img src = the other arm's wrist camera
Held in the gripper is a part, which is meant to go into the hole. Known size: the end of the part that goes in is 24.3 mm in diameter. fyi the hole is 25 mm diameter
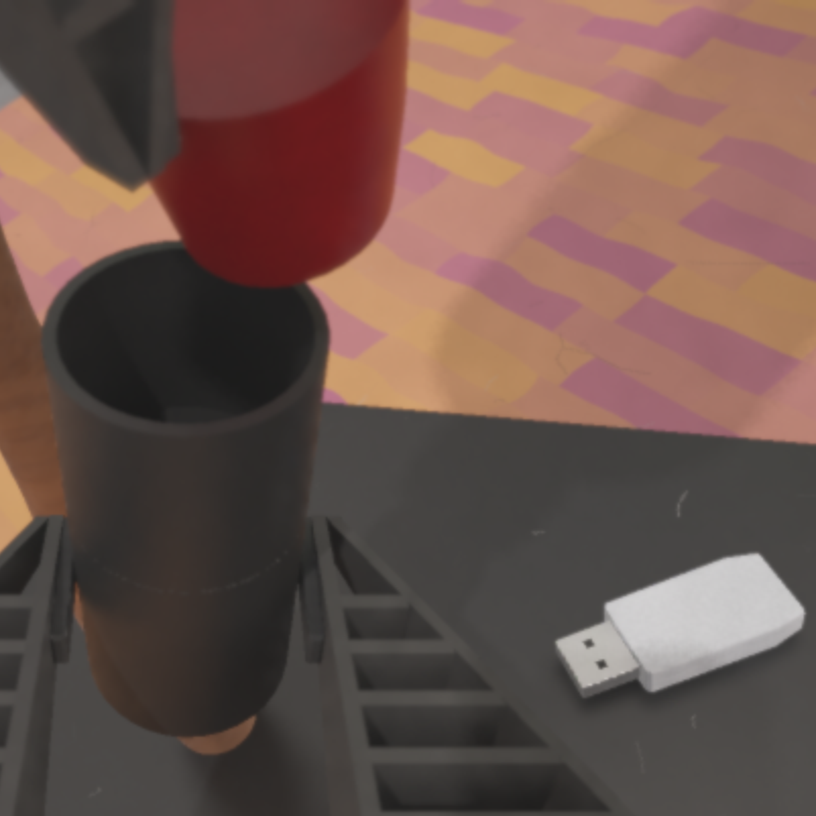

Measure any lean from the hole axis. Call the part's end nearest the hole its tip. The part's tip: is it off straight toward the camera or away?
Away, by 14°.

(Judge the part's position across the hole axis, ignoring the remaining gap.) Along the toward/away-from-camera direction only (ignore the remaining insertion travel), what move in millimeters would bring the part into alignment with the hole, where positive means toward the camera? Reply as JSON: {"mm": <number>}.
{"mm": 11}

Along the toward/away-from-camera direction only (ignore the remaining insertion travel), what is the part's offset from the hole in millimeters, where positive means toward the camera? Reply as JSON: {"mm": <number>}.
{"mm": -11}

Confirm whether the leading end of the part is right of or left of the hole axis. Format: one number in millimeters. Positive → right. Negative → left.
+9

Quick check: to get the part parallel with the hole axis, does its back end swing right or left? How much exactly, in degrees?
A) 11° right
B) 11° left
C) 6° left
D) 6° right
A

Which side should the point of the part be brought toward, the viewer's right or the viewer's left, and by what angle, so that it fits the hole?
The viewer's left, 11°
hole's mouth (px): [185, 329]
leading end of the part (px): [282, 195]
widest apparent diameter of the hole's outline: 259 px
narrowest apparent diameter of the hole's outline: 175 px
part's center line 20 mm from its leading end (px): [248, 27]
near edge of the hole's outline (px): [178, 424]
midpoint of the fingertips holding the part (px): [268, 59]
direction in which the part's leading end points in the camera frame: [0.22, 0.41, 0.89]
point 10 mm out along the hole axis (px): [185, 244]
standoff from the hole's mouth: 8 mm
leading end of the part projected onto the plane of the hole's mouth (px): [277, 259]
